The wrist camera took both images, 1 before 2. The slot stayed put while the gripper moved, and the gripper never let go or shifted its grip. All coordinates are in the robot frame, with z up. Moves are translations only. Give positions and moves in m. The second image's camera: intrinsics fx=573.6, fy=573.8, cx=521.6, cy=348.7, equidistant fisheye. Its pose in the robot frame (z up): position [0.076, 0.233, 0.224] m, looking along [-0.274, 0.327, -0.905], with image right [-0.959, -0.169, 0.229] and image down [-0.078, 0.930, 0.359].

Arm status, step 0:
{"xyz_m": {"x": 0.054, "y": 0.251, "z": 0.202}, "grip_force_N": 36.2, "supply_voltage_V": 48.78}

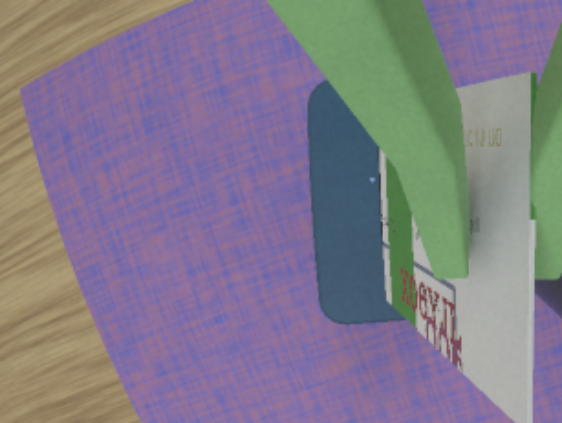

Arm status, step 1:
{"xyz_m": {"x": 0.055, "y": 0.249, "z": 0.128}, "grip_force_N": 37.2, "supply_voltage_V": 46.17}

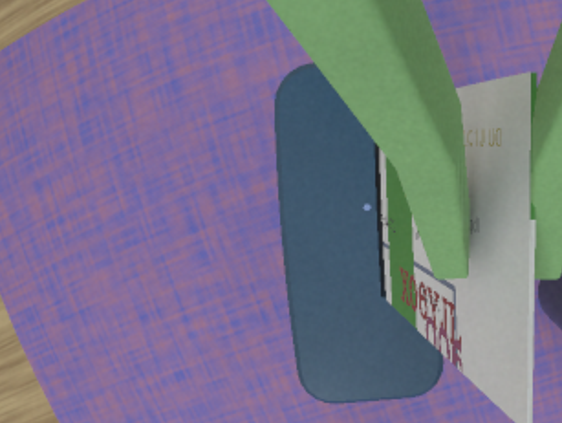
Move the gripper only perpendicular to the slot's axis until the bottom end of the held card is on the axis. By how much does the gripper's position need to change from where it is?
{"x": 0.000, "y": 0.002, "z": 0.000}
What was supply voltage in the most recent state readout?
46.17 V
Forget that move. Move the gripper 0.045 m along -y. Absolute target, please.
{"x": 0.055, "y": 0.204, "z": 0.128}
